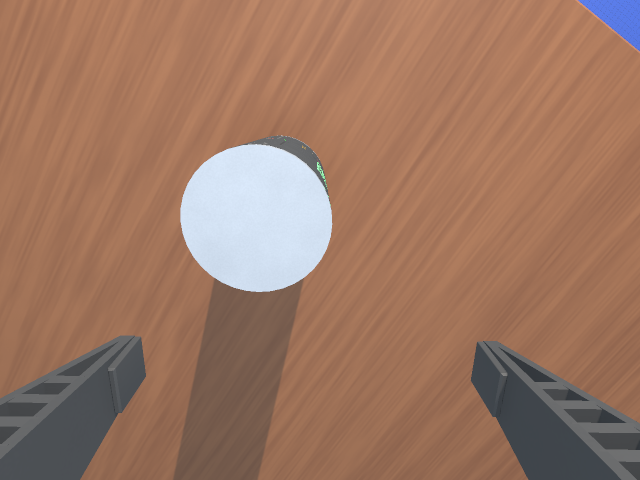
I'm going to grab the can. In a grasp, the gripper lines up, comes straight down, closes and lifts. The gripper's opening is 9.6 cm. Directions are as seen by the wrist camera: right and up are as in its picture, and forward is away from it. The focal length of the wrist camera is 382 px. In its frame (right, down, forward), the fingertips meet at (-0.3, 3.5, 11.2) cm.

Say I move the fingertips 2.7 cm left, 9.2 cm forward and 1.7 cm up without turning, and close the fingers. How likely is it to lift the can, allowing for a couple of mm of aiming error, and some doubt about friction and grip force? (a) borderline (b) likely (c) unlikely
c

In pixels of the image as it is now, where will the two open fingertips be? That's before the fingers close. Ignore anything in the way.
(172, 271) and (353, 274)

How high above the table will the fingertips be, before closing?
9.4 cm

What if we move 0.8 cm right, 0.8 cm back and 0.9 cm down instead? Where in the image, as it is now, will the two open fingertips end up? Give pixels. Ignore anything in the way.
(160, 397) and (514, 401)

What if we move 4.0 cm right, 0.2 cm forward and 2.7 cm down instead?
(283, 444) and (603, 447)

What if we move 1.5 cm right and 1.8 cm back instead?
(171, 377) and (560, 382)

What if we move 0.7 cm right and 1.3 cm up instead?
(167, 312) and (496, 318)

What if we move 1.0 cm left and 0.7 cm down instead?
(111, 379) and (440, 383)

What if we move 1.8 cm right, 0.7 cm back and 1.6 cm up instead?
(198, 306) and (546, 311)

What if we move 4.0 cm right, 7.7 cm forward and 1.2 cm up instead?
(297, 284) and (491, 288)
